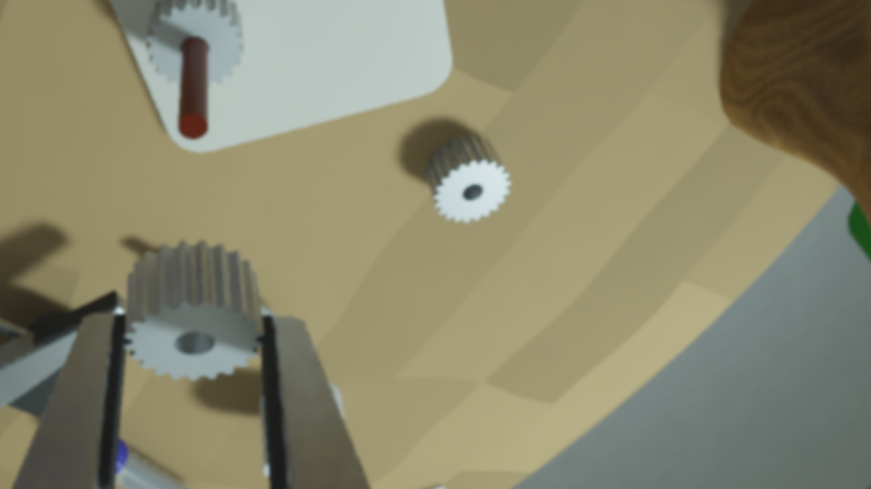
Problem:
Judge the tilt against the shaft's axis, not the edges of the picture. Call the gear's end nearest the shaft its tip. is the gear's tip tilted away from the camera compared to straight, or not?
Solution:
no
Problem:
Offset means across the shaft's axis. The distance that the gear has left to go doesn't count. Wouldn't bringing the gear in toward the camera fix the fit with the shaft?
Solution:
Yes
